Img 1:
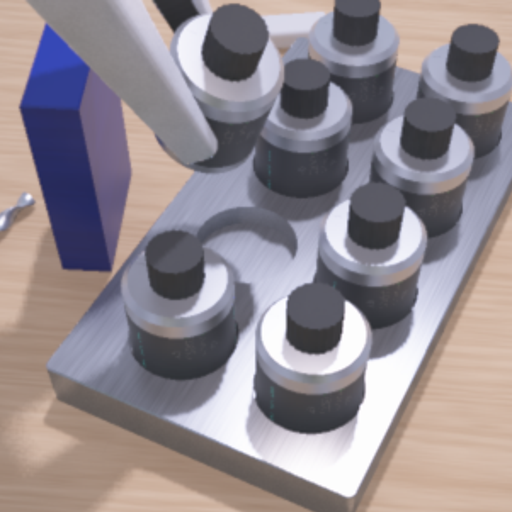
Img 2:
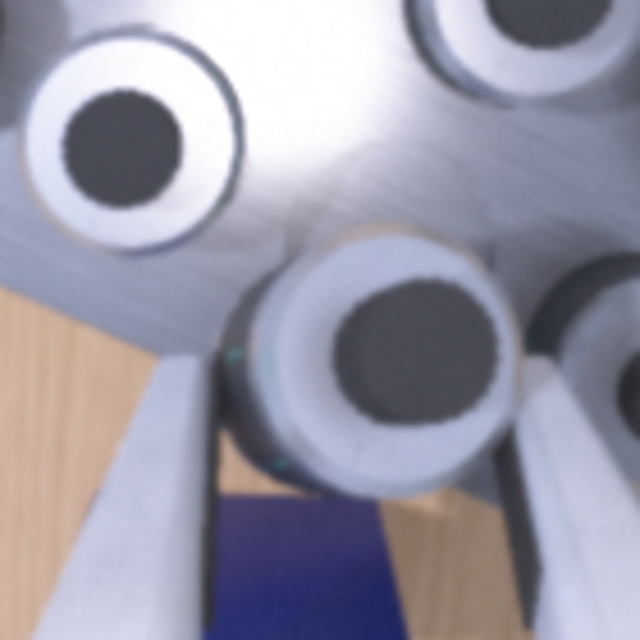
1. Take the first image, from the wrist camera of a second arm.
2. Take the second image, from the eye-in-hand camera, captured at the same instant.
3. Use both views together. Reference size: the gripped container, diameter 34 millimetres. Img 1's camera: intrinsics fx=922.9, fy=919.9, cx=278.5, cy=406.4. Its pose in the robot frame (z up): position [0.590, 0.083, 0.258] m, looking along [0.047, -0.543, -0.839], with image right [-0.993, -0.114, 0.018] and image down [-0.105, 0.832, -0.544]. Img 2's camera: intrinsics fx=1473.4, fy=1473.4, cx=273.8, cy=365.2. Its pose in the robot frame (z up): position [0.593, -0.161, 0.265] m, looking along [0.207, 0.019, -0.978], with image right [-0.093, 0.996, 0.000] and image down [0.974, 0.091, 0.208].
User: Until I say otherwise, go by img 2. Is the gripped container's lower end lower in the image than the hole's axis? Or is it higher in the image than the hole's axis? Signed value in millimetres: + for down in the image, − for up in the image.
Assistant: 14
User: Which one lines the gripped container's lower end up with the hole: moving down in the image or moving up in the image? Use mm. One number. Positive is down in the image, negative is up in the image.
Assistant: -14
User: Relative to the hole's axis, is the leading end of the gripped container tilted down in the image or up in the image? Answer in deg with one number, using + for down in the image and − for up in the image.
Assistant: 16
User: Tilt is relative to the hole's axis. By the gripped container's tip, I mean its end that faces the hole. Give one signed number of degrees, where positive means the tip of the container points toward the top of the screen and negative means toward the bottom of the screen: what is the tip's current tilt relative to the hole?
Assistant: -16
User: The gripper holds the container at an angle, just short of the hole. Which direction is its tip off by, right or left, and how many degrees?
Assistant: Left, 13 degrees
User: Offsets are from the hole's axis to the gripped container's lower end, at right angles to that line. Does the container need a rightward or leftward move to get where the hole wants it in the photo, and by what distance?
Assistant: Rightward, 13 mm
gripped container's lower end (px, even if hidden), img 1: (203, 131)
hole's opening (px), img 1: (246, 243)
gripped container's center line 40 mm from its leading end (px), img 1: (232, 48)
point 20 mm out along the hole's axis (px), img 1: (245, 201)
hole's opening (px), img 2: (390, 247)
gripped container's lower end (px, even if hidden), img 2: (322, 377)
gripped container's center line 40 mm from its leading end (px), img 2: (407, 355)
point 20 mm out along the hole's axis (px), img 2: (400, 263)
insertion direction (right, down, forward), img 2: [0.00, -0.21, 0.98]
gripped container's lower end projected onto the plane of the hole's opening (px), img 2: (315, 328)
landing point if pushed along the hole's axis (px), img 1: (208, 216)
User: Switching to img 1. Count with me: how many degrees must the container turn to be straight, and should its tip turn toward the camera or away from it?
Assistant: 15 degrees, toward the camera.
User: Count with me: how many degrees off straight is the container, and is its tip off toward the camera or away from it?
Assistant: 15 degrees, away from the camera.
